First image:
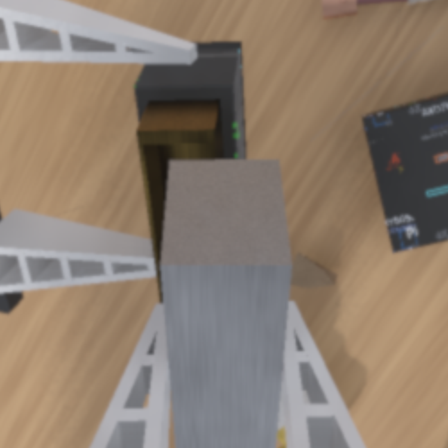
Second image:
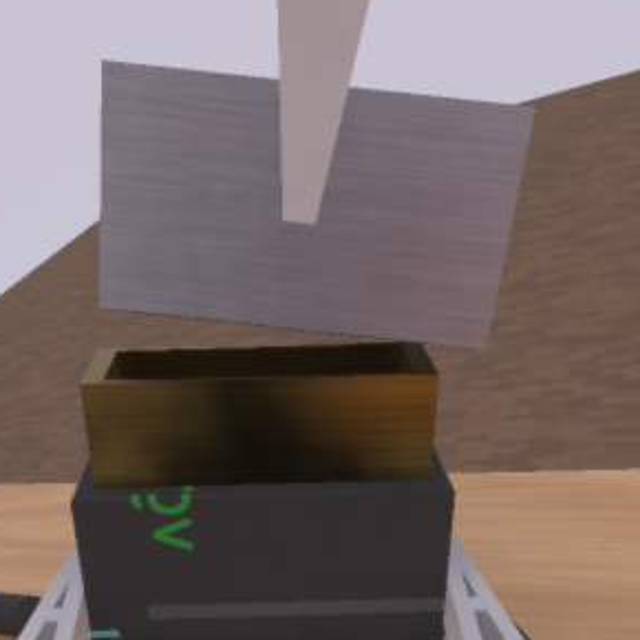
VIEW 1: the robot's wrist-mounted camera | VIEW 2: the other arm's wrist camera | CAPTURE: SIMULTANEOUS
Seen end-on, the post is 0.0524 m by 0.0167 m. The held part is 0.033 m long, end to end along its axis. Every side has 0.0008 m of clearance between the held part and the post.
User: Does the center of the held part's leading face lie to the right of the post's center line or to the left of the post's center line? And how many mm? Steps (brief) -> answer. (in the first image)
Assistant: Leading end at (224, 265), post at (185, 235)
Gap along the axis ≈ 4.4 mm
Pushed straight on, it lands at (225, 255)
Its miss has a component of 42.8 px right
Scale that way ≈ 4.26 px/mm
Offset = 42.8 / 4.26 = 10.0 mm
=> 10.0 mm right
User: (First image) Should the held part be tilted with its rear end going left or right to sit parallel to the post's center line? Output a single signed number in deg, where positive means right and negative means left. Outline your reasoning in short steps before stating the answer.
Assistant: Leading end at (224, 265)
30 mm back along its center line: (225, 365)
If it were straight, that would be at (213, 352)
The difference has a component of 14.7 px right
At about 5.03 px/mm, that's 14.7 / 5.03 = 2.9 mm
Its rear end leans asin(2.9 / 30) = 6° that way, so its leading end points left
=> -6
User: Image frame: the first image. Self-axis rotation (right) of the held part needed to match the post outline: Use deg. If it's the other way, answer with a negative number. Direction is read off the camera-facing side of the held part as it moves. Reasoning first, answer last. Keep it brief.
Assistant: Across its leading end, its midline runs from (176, 266) to (272, 265)
Matched to the post, that would run from (176, 268) to (272, 263)
So it's rolled about 4° right
=> -4
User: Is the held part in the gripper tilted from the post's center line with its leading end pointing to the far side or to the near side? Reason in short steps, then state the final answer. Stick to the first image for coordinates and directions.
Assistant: Leading end at (224, 265)
30 mm back along its center line: (225, 365)
If it were straight, that would be at (213, 352)
The difference has a component of 11.3 px to the far side
At about 3.74 px/mm, that's 11.3 / 3.74 = 3.0 mm
Its rear end leans asin(3.0 / 30) = 6° that way, so its leading end points to the near side
=> near side
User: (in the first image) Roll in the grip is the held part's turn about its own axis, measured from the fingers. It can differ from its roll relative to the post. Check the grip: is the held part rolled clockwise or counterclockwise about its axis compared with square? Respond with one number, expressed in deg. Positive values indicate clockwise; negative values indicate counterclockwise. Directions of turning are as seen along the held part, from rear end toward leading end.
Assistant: 1
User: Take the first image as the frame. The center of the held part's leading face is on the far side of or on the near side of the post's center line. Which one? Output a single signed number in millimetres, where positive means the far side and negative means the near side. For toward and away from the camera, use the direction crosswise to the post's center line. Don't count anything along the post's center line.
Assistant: 3.7
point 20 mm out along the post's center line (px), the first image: (174, 286)
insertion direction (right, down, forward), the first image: [0.05, -0.58, 0.81]
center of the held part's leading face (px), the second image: (293, 316)
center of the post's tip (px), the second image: (259, 361)
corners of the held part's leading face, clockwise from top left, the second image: (98, 309), (128, 286), (462, 321), (485, 350)
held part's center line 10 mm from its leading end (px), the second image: (300, 251)
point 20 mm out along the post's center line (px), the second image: (255, 224)
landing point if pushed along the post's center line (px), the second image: (294, 342)
